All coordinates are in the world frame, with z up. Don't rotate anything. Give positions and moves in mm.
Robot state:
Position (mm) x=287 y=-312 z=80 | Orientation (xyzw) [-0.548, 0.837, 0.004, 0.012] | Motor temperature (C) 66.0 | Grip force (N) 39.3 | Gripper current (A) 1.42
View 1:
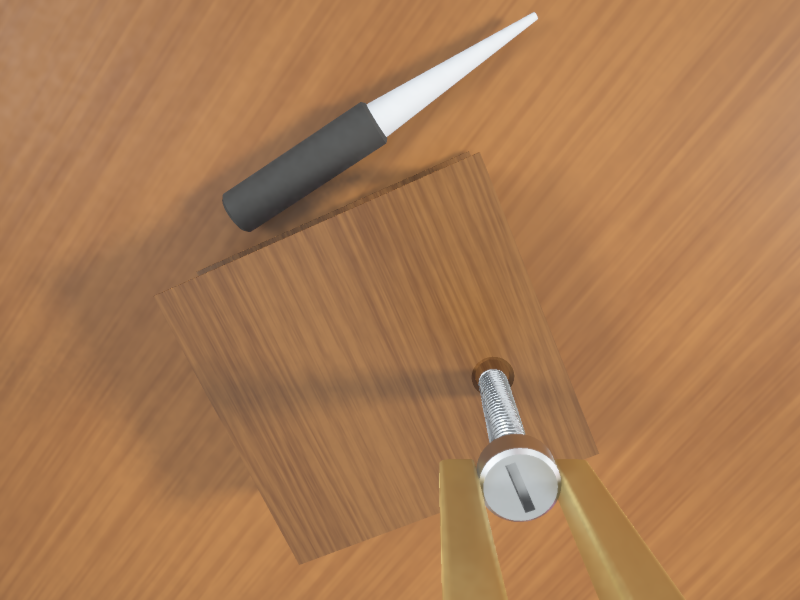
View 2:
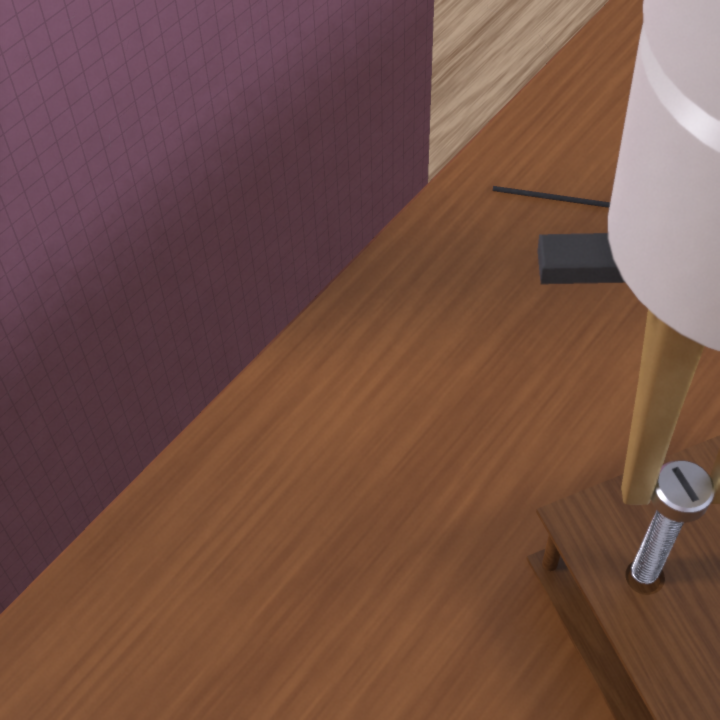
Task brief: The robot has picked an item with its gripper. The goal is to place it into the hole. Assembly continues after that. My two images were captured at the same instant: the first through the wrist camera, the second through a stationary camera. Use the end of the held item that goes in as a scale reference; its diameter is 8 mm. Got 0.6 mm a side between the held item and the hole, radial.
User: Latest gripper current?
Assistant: 1.42 A
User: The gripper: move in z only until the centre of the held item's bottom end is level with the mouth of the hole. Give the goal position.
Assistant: x=287 y=-312 z=80
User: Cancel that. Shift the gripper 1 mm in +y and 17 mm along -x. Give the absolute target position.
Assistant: x=270 y=-311 z=80
